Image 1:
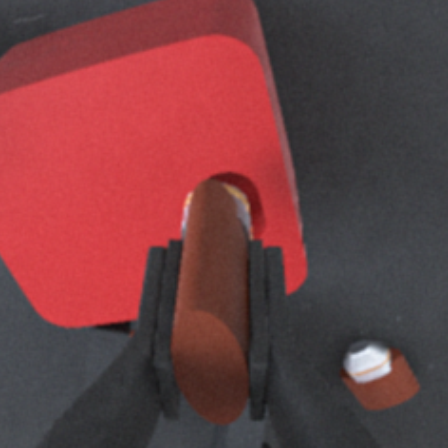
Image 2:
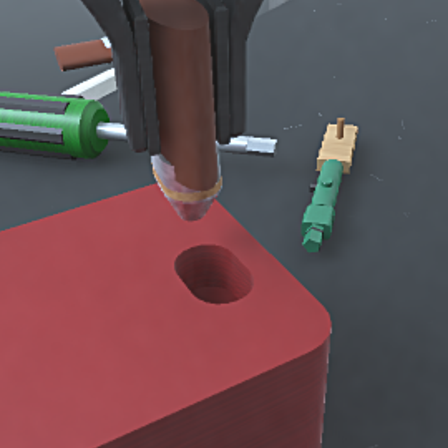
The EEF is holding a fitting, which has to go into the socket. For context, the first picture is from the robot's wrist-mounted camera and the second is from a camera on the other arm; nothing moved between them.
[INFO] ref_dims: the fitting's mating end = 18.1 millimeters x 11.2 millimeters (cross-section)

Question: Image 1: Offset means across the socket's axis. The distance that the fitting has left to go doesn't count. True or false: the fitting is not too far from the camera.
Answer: True
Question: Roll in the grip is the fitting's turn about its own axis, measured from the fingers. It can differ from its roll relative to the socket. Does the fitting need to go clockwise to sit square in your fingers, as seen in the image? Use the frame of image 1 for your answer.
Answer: Yes
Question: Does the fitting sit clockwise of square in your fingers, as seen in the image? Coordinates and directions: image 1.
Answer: No
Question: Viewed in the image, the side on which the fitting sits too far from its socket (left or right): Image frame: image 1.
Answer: Left
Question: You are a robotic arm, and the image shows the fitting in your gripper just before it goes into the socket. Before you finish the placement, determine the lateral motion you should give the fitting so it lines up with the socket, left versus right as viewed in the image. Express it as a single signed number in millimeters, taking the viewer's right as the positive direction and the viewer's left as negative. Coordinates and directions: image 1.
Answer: +2.4 mm
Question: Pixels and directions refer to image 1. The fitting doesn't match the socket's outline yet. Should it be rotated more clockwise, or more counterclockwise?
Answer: It should be rotated more counterclockwise.
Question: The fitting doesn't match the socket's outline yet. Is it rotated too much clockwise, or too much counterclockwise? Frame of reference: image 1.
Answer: It's rotated too much clockwise.
